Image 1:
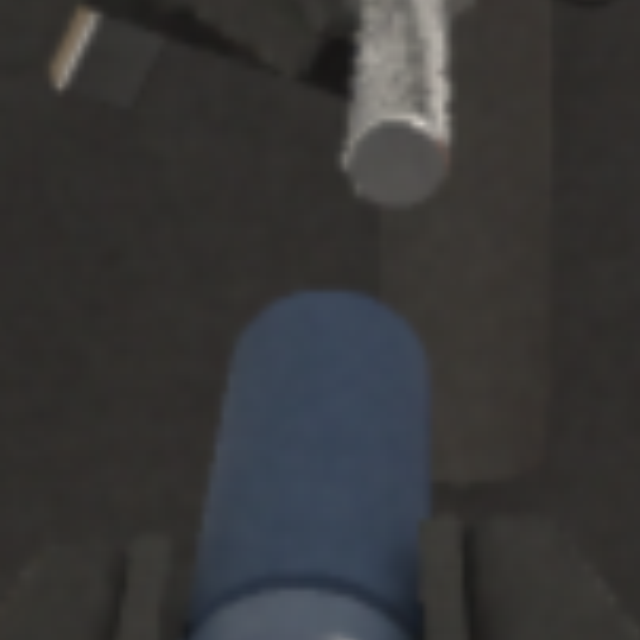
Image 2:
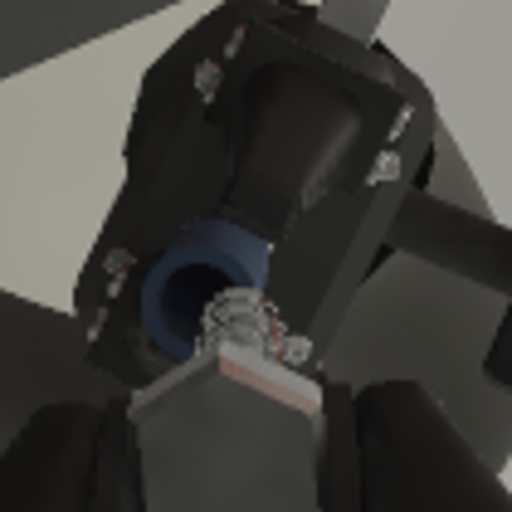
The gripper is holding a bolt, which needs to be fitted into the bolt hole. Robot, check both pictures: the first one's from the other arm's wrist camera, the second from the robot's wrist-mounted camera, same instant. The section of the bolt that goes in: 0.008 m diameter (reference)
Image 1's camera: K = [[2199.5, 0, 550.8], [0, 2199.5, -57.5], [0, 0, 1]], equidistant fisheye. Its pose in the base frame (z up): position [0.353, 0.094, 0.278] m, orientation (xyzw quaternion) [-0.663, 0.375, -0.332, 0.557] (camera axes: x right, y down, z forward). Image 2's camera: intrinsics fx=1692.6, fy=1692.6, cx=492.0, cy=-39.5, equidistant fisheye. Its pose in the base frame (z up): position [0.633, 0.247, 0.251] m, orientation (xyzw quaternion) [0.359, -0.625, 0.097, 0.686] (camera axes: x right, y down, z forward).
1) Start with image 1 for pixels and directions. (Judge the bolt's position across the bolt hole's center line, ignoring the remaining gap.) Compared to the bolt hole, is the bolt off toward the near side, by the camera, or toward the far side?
Toward the near side, 5.1 mm.
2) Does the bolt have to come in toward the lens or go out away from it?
out
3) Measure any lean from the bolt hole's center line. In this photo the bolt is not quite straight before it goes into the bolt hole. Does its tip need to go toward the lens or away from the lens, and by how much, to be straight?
Toward the lens, 1.6°
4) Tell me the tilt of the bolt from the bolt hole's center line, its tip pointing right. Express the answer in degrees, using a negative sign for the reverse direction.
-0.3
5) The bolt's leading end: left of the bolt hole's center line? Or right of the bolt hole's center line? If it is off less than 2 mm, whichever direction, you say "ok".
right
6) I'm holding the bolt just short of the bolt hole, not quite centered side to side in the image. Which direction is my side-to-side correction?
Leftward.
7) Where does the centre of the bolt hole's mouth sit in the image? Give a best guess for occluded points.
(329,380)
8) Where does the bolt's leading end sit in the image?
(396,163)
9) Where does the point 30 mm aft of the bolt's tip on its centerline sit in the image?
(404,30)
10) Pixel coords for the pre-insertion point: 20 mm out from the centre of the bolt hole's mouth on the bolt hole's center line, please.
(341,256)
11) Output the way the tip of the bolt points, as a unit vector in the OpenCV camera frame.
[0.04, 0.30, -0.95]
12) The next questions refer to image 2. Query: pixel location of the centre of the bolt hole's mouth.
(199,304)
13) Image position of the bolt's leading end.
(242,327)
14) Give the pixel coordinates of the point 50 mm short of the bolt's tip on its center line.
(229,453)
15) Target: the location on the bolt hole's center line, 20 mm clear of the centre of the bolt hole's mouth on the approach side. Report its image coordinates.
(184,334)
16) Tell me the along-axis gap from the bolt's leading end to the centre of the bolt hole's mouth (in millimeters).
26.5 mm
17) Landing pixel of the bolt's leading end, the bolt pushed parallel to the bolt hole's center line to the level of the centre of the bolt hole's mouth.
(253,288)
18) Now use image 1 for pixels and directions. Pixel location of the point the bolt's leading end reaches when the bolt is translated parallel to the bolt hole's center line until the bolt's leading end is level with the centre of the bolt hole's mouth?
(390,314)
